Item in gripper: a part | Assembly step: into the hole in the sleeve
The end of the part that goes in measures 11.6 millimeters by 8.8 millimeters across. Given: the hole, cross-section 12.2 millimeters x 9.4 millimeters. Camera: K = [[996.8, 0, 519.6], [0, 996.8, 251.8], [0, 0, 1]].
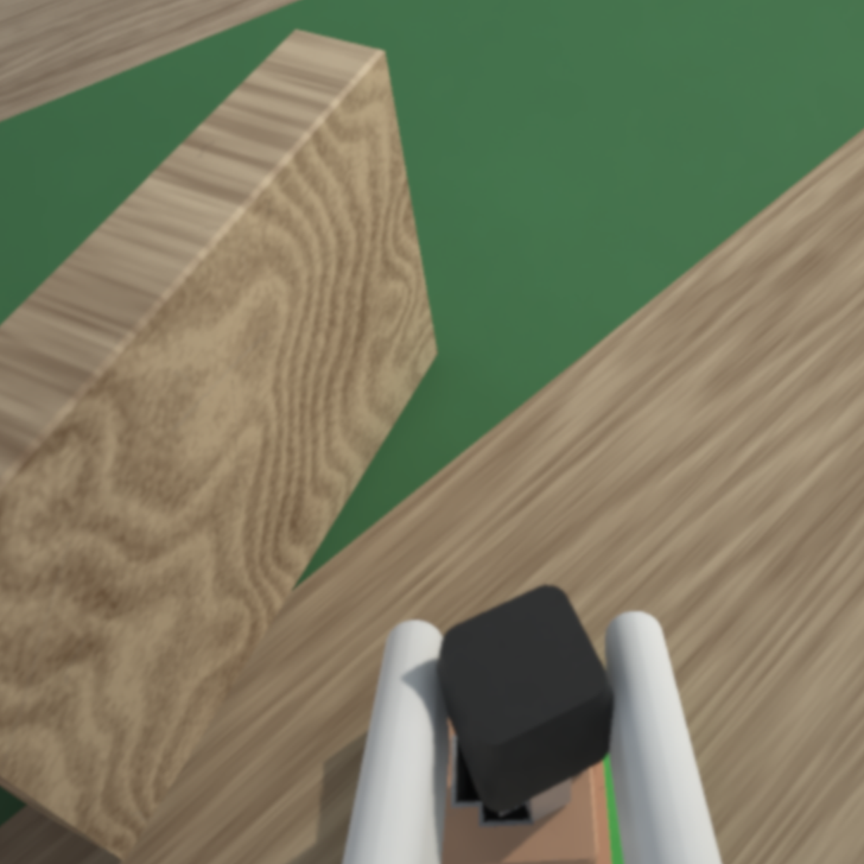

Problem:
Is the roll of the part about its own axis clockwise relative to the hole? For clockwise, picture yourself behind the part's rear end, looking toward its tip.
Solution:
No

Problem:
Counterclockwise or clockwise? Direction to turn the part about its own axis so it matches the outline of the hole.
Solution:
Clockwise

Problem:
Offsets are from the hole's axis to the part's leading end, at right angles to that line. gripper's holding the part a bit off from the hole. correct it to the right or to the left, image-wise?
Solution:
to the left

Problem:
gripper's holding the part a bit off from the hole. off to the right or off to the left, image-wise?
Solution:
to the right

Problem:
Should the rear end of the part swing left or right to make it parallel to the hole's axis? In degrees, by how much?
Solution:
0 deg
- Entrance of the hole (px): (505, 768)
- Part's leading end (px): (532, 767)
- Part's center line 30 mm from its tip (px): (523, 677)
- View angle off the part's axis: 16 deg
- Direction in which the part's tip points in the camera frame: [0.04, 0.68, 0.73]
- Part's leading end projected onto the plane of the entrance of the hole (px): (532, 767)
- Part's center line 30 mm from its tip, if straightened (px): (521, 678)
